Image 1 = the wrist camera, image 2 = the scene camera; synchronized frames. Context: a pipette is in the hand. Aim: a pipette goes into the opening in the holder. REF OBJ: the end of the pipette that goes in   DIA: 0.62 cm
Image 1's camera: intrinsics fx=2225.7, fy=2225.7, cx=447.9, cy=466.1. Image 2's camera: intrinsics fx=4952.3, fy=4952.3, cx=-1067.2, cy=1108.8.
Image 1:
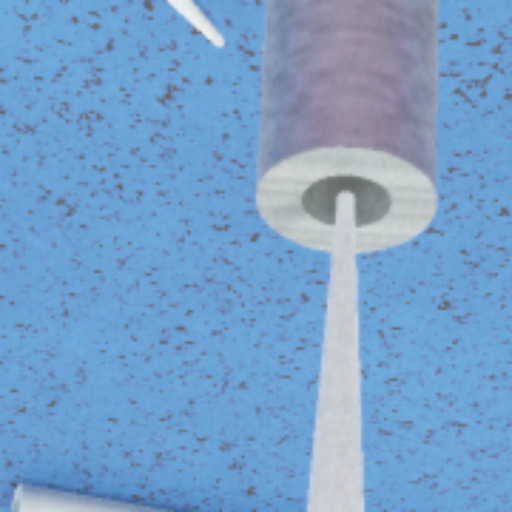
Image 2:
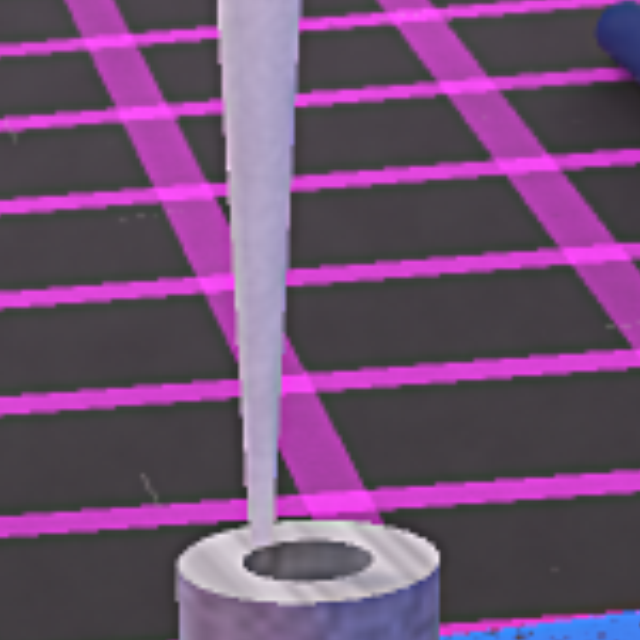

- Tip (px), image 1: (345, 196)
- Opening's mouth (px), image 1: (346, 201)
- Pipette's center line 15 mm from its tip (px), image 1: (340, 364)
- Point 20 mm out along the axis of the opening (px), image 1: (340, 425)
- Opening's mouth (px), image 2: (307, 560)
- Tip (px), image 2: (261, 542)
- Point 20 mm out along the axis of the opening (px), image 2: (309, 208)
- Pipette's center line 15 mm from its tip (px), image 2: (260, 280)
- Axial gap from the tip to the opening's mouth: 1 mm
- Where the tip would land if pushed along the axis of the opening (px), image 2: (261, 567)
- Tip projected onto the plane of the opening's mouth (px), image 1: (346, 181)
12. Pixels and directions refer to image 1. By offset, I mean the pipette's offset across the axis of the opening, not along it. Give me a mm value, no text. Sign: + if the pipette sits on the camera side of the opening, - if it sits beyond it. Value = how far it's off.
3
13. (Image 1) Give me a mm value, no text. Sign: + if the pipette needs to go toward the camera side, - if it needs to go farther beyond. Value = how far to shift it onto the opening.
-3
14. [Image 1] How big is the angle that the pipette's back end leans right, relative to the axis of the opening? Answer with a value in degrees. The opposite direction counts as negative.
0
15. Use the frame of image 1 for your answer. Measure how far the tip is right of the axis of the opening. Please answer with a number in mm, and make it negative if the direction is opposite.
0
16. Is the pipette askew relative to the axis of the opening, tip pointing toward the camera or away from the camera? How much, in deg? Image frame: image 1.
0°
